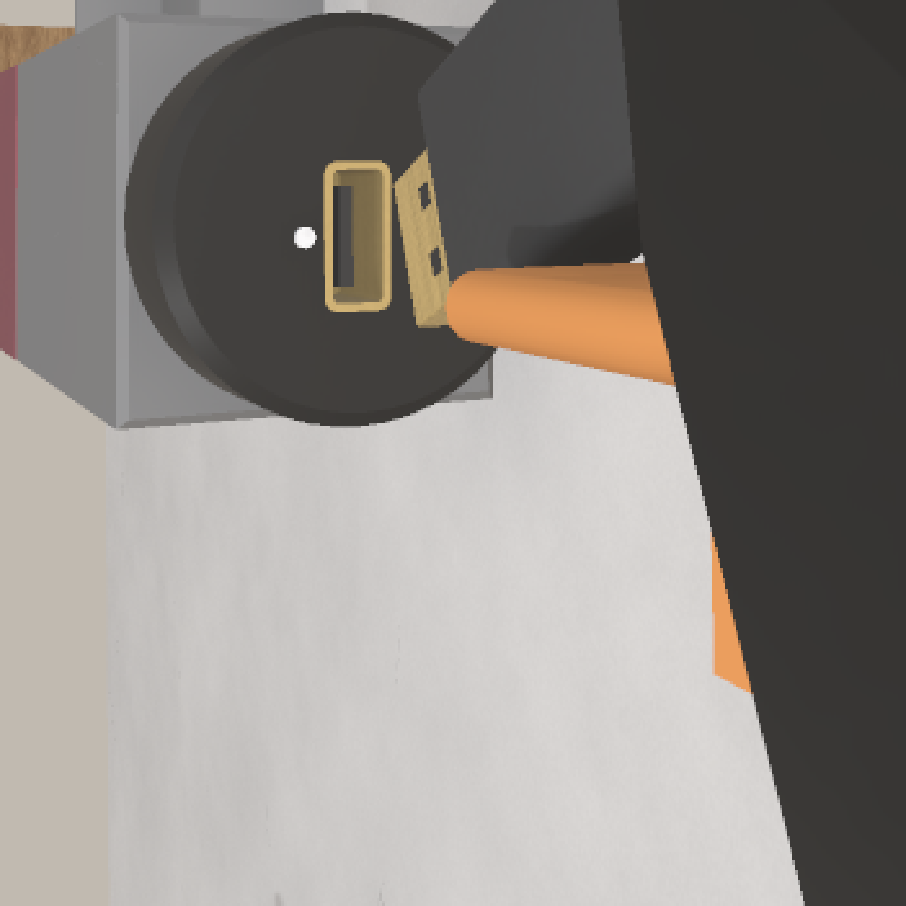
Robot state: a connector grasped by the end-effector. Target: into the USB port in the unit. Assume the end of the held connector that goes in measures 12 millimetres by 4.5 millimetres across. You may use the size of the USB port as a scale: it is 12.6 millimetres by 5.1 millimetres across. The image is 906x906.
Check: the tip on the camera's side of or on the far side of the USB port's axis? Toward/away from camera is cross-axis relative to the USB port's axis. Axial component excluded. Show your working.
Tip at (429, 253), USB port at (358, 236)
Gap along the axis ≈ 24.0 mm
Pushed straight in, it lands at (327, 243)
Its miss has a component of 29.6 px towards the camera
Scale that way ≈ 9.99 px/mm
Offset = 29.6 / 9.99 = 3.0 mm
Answer: camera's side
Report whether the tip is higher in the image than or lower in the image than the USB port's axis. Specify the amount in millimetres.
1.0 mm lower
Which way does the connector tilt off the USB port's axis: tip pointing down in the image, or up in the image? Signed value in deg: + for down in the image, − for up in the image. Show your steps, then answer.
Tip at (429, 253)
30 mm back along its center line: (606, 90)
If it were straight, that would be at (627, 272)
The difference has a component of 180.8 px up in the image
At about 16.22 px/mm, that's 180.8 / 16.22 = 11.1 mm
Its back end leans asin(11.1 / 30) = 22° that way, so its tip points down in the image
Answer: 22
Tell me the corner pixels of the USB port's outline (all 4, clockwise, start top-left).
(332, 169), (382, 169), (383, 301), (333, 304)
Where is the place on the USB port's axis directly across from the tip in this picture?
(464, 244)
